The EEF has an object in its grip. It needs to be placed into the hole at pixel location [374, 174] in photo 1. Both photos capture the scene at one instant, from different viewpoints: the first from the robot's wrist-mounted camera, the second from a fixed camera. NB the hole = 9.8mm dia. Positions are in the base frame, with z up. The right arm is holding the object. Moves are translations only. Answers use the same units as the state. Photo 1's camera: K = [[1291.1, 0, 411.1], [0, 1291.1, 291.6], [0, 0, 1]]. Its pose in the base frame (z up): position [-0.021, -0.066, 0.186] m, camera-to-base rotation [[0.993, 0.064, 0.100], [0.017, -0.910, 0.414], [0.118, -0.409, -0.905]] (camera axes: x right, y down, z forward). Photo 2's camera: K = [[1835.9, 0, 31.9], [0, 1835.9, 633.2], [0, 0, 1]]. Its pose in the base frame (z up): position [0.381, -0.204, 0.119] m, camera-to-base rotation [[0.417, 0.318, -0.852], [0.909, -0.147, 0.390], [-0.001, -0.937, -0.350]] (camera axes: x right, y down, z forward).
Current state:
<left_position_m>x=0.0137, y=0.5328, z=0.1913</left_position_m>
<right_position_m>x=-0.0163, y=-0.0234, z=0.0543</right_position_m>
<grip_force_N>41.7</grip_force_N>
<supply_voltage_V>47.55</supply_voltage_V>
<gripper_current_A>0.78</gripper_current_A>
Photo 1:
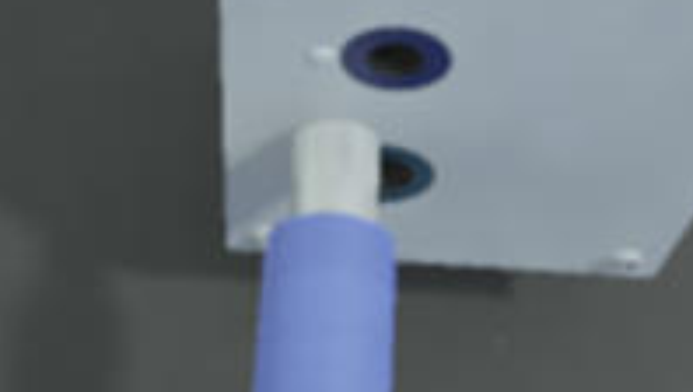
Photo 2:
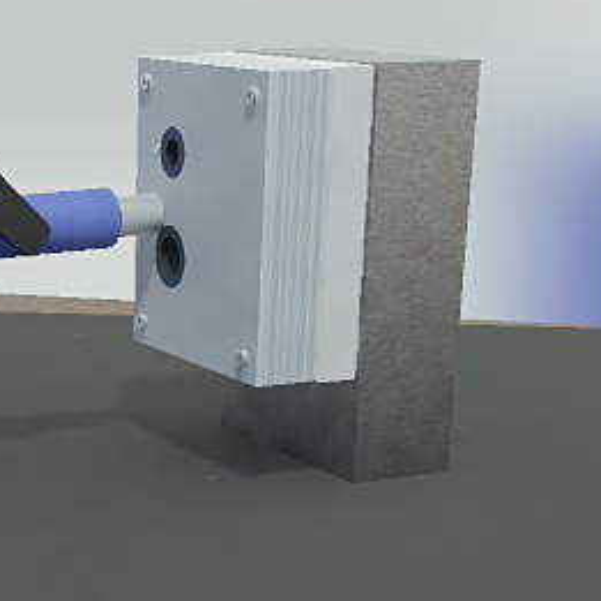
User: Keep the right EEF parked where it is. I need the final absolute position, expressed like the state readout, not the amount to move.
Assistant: x=-0.0163, y=-0.0234, z=0.0543
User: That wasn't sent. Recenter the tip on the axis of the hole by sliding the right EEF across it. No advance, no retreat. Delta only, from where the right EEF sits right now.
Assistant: x=0.0051, y=0.0000, z=-0.0098
